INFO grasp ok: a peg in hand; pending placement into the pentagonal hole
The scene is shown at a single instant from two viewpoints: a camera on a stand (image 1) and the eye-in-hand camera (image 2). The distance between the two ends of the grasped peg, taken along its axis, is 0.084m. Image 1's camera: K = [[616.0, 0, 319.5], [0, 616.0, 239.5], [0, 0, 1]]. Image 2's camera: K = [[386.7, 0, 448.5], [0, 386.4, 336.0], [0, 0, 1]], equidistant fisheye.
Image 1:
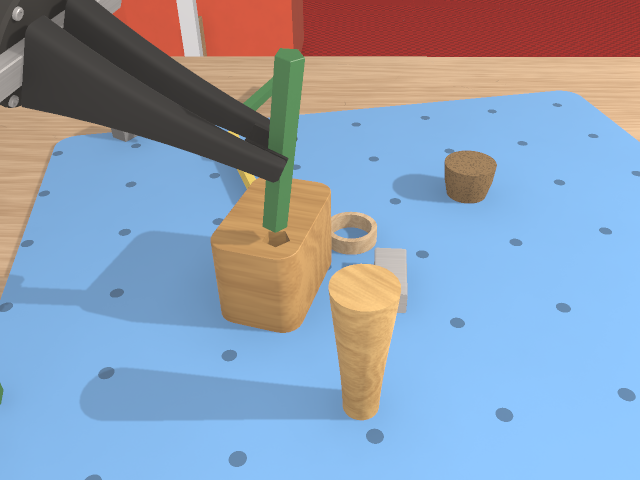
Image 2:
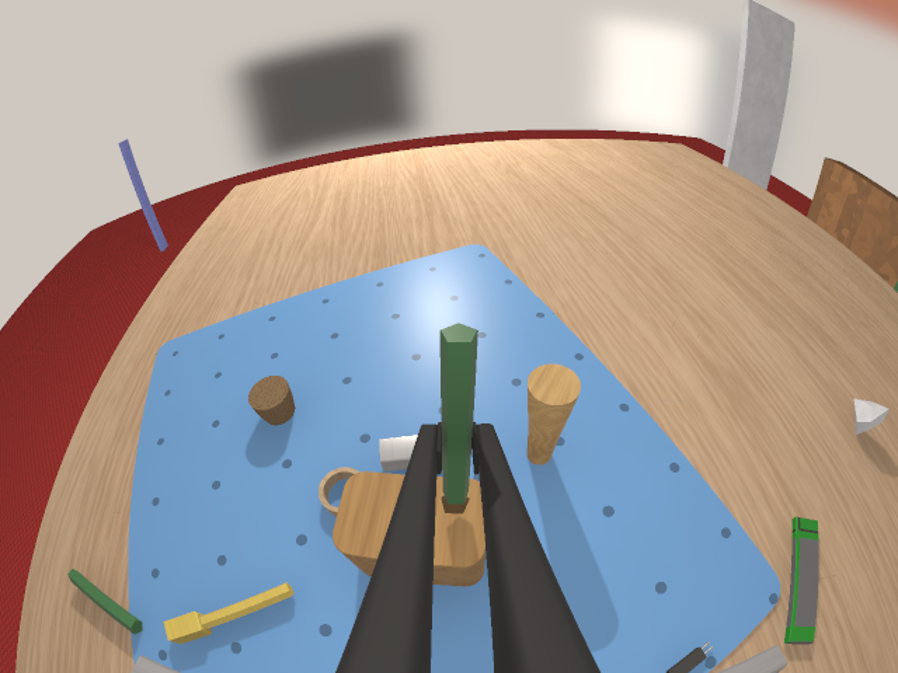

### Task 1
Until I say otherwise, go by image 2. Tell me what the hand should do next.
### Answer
Tilt the peg's top 5° left and 8° towards the camera, pivoting on its tip. Roll it 5° clockwise, as seen from its top. Shift the peg 0.8 mm left. Then slide it straight in.
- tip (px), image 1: [274, 224]
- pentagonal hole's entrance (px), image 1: [276, 238]
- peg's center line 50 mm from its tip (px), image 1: [282, 132]
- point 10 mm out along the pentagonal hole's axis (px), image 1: [274, 220]
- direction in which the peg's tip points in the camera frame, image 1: [-0.12, 0.73, 0.67]
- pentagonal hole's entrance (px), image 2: [454, 502]
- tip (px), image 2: [455, 494]
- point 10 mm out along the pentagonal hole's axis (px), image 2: [453, 493]
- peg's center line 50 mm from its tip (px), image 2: [457, 415]
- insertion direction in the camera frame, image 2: [0.07, 0.74, 0.67]
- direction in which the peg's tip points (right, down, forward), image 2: [0.00, 0.83, 0.55]
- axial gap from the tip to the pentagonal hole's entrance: 8.4 mm
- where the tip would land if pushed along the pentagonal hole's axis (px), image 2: [456, 502]
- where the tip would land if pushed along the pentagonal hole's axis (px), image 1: [275, 239]

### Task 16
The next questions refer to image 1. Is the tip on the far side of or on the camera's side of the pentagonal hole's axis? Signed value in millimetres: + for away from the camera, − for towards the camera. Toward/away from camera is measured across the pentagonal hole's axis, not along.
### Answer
-0.8
